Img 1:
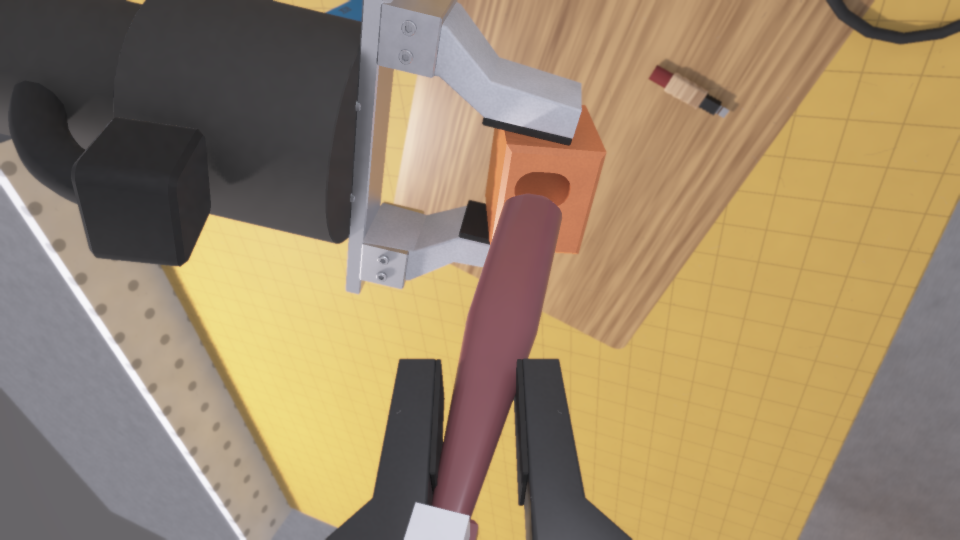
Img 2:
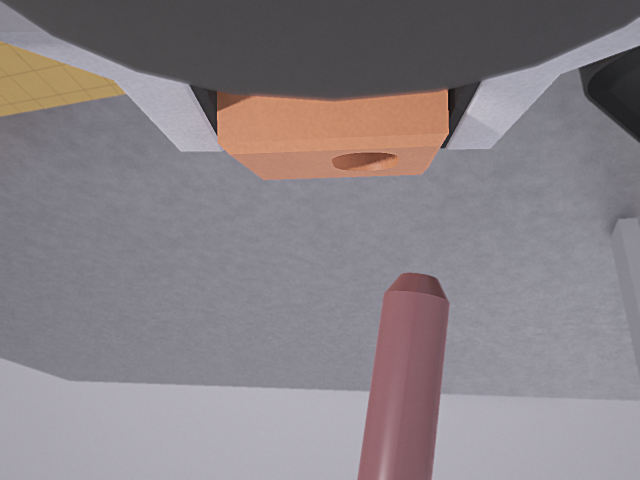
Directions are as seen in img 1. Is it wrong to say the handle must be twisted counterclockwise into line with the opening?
Yes
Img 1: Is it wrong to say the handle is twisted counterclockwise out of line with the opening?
No
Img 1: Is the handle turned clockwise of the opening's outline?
No.
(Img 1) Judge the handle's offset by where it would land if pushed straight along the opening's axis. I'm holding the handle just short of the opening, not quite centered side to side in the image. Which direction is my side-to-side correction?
Rightward.
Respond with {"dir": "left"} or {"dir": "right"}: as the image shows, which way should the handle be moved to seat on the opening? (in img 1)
{"dir": "right"}
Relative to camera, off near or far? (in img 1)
Near
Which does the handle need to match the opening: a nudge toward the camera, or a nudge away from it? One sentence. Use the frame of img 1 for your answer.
It needs a nudge away from the camera.
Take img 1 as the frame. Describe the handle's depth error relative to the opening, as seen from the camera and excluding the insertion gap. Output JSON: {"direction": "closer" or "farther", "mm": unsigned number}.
{"direction": "closer", "mm": 11.0}
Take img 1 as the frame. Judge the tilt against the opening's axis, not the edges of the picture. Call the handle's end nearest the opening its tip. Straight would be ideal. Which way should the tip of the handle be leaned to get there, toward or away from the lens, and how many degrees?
Away from the lens, 4°
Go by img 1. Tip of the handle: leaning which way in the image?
Right
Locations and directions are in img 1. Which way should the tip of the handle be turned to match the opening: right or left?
Left
